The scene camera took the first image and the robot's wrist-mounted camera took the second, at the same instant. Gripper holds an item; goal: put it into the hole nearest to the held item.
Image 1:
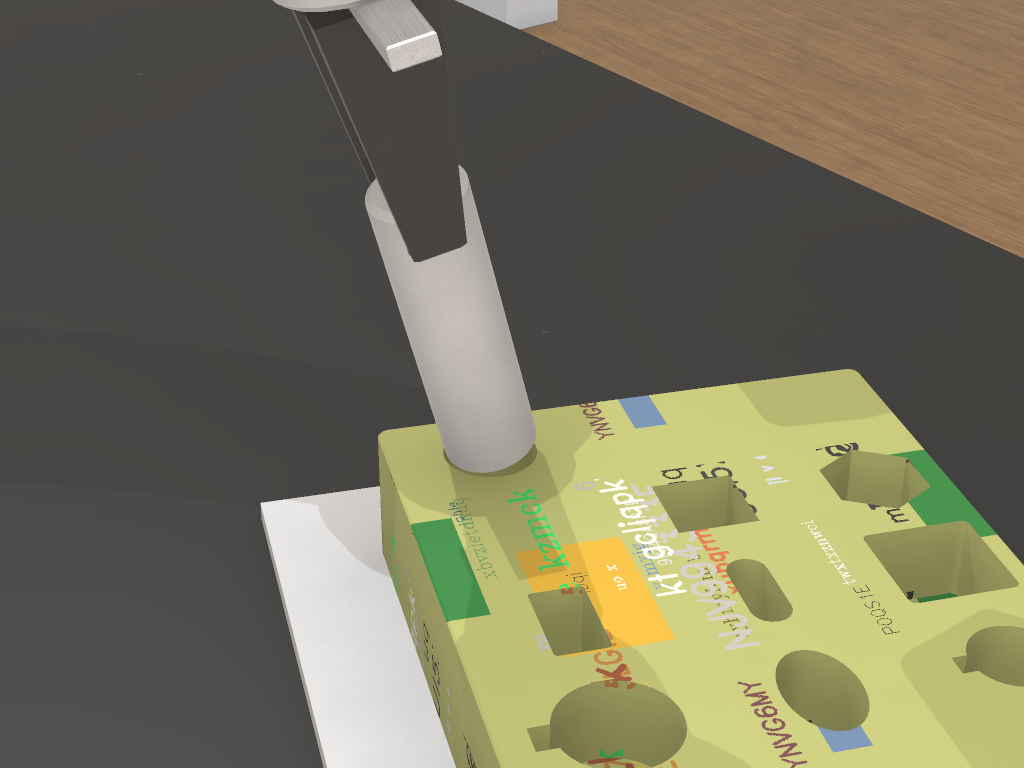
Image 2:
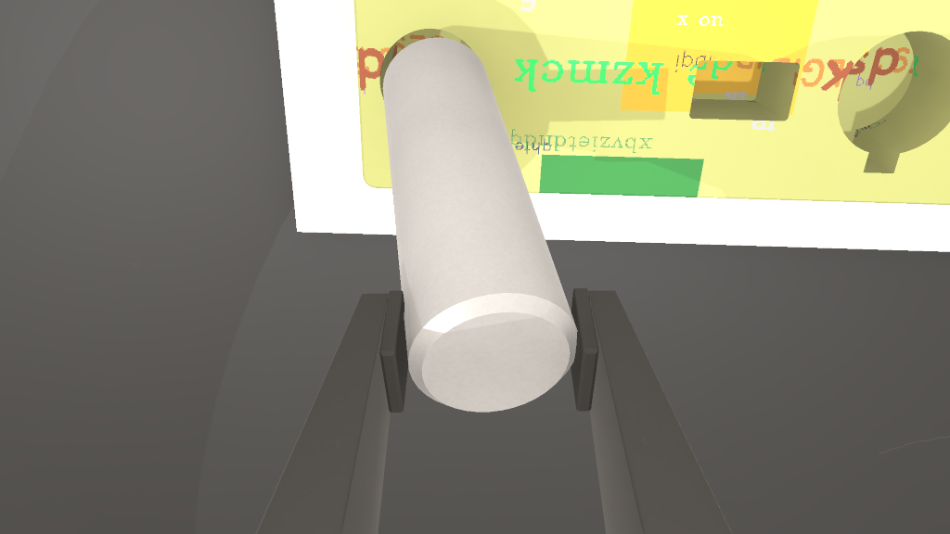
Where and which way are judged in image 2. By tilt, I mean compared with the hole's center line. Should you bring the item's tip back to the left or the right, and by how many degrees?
The right, 9°
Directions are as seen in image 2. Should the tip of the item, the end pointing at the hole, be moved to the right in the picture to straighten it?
Yes
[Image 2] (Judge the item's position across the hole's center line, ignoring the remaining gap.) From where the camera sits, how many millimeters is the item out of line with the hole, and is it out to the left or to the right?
1.3 mm, to the right
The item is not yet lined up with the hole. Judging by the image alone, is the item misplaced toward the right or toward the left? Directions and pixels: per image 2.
Toward the right
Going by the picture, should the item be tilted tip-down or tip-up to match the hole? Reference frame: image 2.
tip-down
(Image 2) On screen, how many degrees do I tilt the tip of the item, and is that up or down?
15°, down
